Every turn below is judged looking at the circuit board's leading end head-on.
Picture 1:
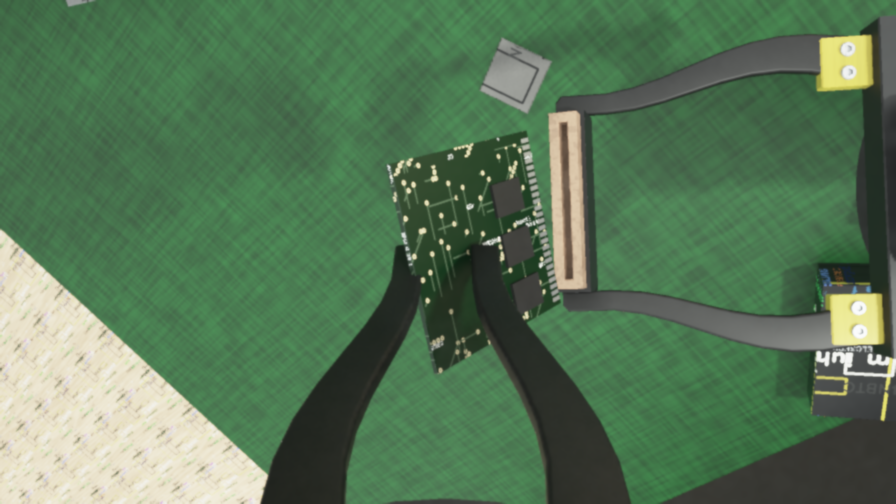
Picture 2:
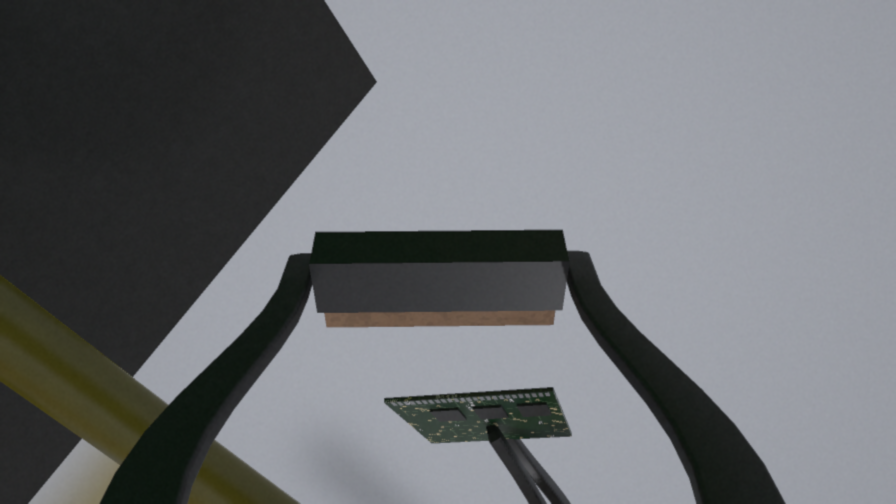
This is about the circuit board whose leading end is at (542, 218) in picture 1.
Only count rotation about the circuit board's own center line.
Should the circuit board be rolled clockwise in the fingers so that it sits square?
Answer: No

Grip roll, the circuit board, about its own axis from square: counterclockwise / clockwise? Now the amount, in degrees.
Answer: Clockwise, 17°
